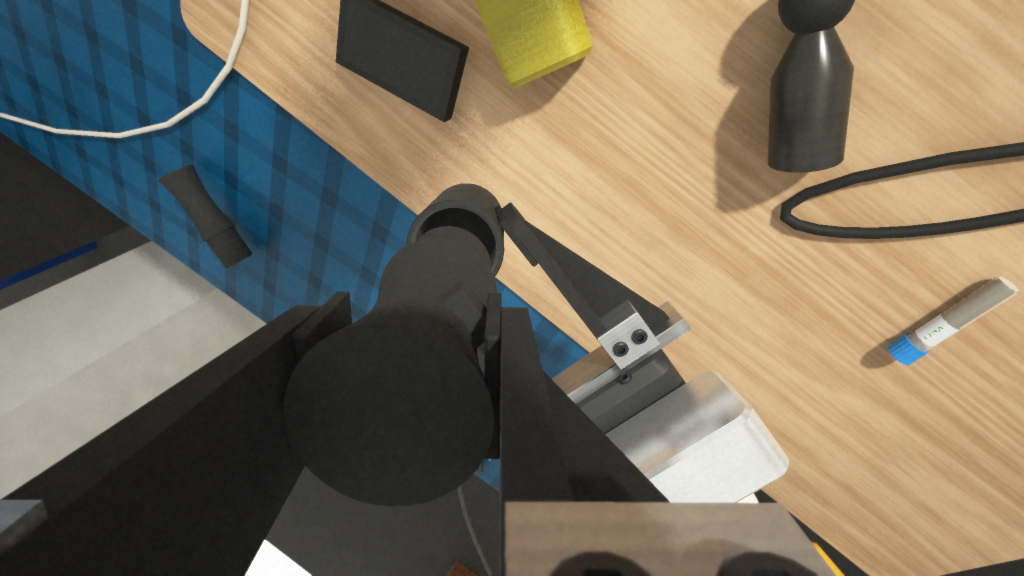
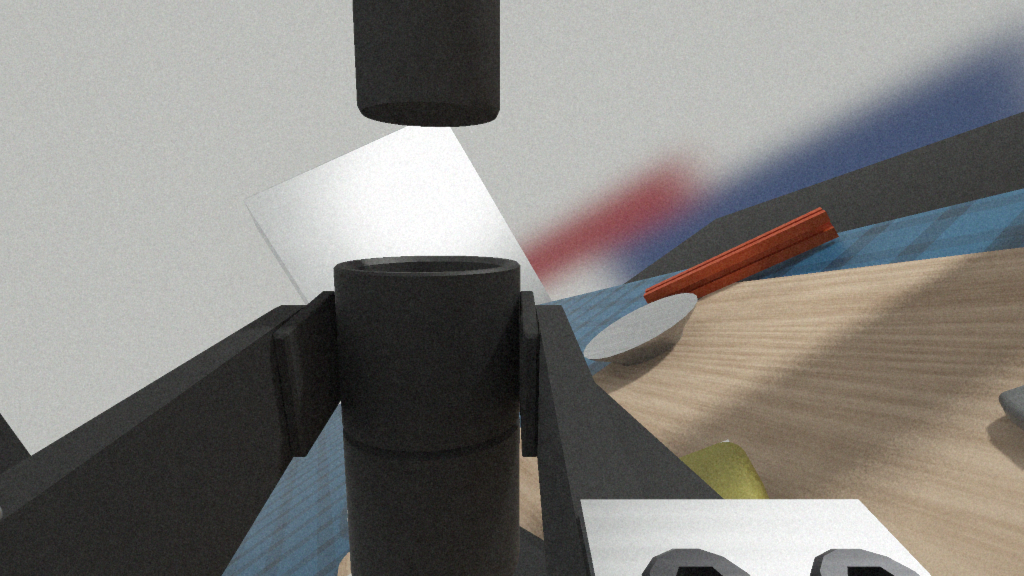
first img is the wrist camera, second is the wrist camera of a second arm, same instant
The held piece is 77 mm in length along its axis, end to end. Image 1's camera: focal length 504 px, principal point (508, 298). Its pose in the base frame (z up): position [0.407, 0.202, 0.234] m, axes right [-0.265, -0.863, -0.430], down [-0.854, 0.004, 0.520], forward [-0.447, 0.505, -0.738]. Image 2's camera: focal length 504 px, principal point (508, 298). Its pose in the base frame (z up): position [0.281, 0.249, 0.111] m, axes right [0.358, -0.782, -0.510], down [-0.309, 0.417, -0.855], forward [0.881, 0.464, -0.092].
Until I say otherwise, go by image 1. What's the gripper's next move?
It's lined up and straight, so slide it straight in.
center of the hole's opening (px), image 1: (455, 249)
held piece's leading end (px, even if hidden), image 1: (449, 267)
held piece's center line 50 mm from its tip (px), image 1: (422, 337)
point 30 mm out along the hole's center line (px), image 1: (444, 274)
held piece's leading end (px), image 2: (430, 116)
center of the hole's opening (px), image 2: (429, 262)
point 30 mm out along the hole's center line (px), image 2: (424, 76)
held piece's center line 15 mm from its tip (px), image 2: (427, 16)
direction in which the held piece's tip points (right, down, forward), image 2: [0.00, 0.99, 0.17]
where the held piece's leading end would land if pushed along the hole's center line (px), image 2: (433, 262)
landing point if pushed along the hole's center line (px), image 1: (457, 248)
